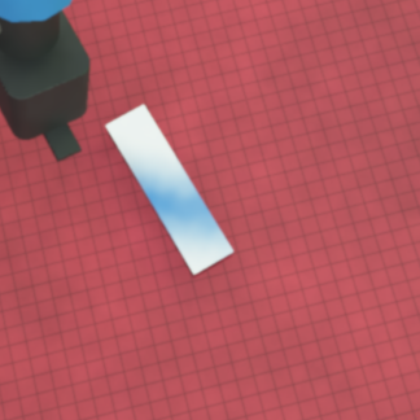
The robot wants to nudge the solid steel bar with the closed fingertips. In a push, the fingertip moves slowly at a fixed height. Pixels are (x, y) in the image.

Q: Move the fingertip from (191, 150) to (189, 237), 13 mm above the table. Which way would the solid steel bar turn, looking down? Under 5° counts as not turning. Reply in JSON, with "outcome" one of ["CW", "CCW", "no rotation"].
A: {"outcome": "CW"}
